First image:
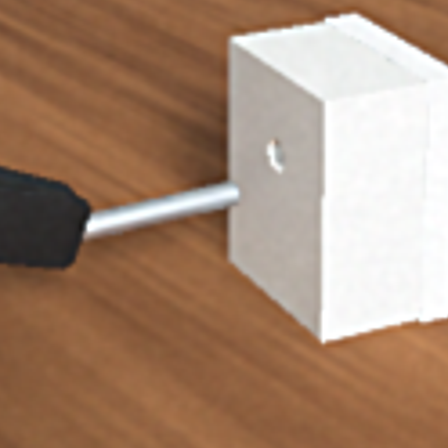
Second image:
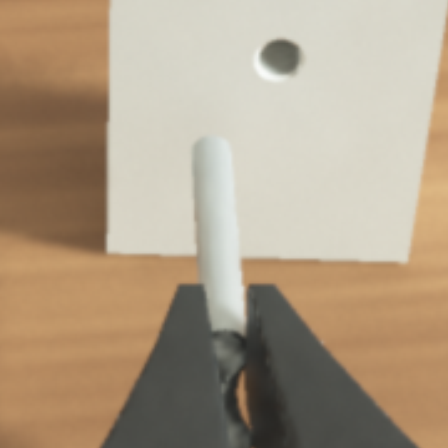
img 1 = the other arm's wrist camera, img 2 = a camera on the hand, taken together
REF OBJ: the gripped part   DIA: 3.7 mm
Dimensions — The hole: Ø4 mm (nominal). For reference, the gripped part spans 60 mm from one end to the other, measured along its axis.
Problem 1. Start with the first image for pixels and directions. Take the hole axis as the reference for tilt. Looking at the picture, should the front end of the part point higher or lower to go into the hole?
lower
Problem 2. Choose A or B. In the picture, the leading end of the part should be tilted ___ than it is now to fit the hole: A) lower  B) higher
A
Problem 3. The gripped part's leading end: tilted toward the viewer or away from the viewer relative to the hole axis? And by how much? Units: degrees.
1.7 degrees away
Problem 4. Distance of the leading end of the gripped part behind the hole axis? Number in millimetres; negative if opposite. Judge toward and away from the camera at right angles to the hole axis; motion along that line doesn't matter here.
9
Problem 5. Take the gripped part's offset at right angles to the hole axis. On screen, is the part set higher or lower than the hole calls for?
lower
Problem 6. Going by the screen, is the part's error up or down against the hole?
The error is down on the screen.
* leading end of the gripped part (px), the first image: [235, 193]
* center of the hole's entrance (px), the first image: [276, 155]
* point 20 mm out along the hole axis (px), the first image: [151, 179]
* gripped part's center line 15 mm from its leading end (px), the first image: [144, 213]
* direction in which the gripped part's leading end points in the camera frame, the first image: [0.86, -0.18, 0.48]
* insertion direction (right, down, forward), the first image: [0.87, -0.16, 0.46]
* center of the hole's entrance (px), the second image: [279, 60]
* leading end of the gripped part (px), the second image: [210, 149]
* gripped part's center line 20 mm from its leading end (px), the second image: [220, 291]
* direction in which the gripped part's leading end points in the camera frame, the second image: [0.00, -0.67, 0.74]
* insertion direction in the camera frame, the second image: [0.04, -0.66, 0.75]
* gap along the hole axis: 4 mm
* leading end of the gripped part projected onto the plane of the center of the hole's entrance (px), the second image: [210, 125]
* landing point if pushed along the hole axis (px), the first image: [258, 188]
